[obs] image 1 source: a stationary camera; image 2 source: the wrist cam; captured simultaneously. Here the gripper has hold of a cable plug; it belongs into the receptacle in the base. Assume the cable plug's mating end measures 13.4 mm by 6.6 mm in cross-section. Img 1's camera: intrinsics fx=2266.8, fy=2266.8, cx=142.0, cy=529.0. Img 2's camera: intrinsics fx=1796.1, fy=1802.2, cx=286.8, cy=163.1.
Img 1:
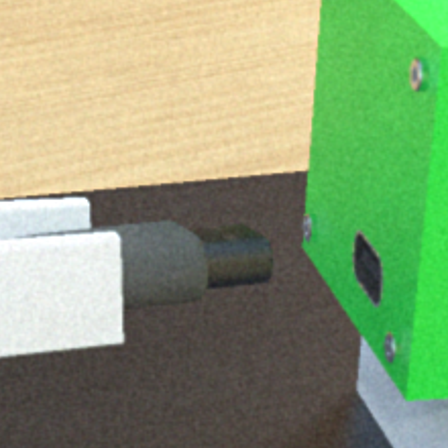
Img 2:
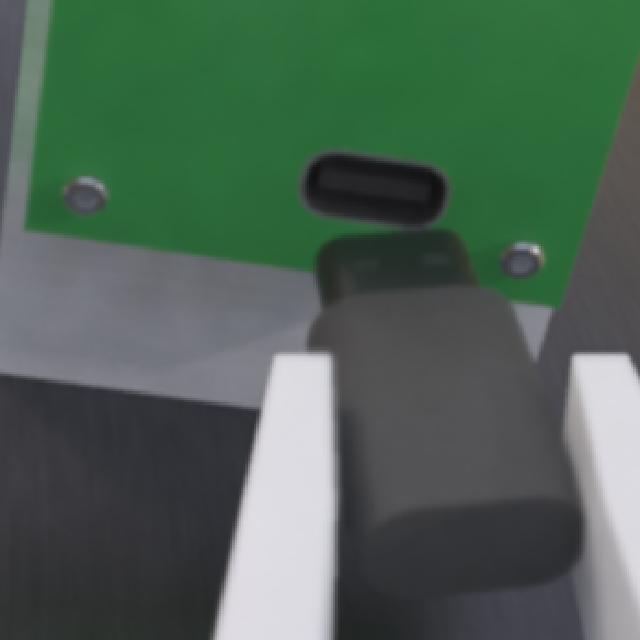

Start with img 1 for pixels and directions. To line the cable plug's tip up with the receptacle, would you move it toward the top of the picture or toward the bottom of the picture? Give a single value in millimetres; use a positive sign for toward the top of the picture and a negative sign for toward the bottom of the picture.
-2.9
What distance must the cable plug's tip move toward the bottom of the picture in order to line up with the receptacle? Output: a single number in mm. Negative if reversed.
2.9
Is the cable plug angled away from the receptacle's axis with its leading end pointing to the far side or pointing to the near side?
Far side
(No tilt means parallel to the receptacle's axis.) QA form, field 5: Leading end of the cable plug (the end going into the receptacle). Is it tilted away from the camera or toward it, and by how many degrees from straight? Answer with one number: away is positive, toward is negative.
6.5°
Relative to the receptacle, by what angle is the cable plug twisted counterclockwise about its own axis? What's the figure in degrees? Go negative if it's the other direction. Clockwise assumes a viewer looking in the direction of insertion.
10.1
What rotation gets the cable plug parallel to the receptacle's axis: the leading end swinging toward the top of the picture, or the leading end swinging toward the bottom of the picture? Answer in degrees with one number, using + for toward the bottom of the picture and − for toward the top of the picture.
2.9
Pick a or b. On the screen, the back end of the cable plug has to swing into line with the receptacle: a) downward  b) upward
b
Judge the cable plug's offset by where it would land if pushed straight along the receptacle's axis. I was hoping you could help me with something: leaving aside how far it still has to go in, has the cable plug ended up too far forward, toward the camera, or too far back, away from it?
forward
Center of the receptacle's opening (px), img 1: [367, 268]
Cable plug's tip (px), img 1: [255, 253]
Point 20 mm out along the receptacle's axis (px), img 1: [230, 275]
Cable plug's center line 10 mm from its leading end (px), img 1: [187, 260]
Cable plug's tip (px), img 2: [389, 261]
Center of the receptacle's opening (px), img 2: [374, 190]
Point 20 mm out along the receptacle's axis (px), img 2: [385, 313]
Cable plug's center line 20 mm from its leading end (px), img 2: [434, 409]
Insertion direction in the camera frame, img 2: [0.00, -0.52, 0.86]
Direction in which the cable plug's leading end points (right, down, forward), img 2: [-0.13, -0.53, 0.84]
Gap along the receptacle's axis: 16.6 mm
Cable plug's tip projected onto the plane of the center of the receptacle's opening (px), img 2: [380, 162]
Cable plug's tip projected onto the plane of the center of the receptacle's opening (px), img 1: [369, 247]
